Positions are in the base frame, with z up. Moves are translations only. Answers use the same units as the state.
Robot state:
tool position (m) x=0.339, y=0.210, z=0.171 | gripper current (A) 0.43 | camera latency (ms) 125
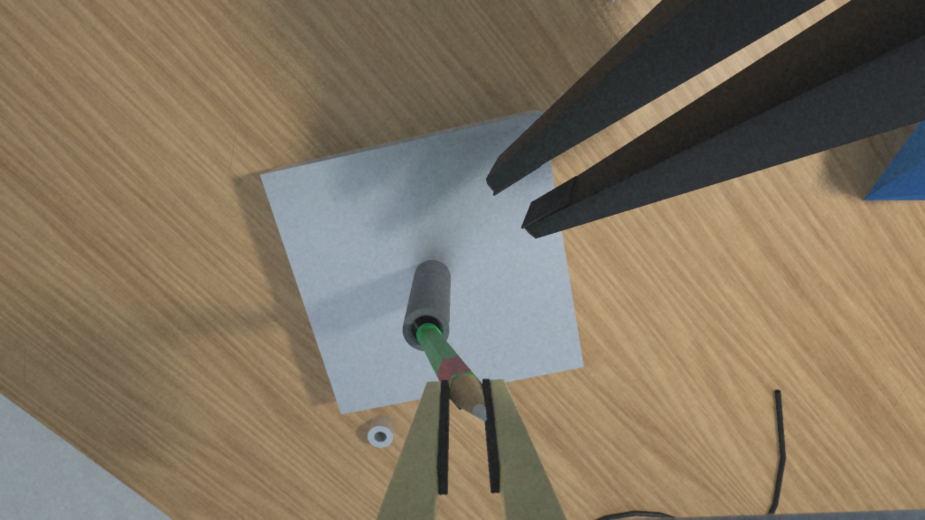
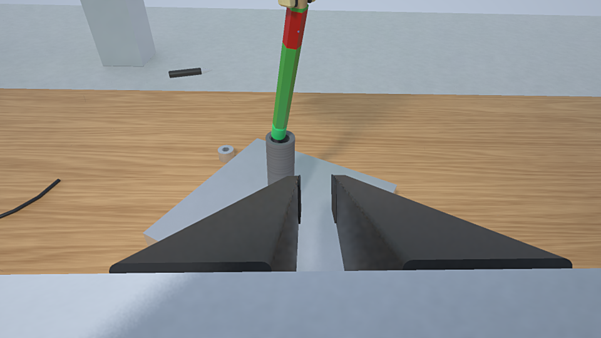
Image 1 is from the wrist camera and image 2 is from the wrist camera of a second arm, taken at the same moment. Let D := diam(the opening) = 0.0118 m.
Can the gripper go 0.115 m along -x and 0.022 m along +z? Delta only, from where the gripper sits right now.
x=-0.115, y=0.000, z=0.022

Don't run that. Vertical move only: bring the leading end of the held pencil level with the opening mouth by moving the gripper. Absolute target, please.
x=0.339, y=0.210, z=0.170
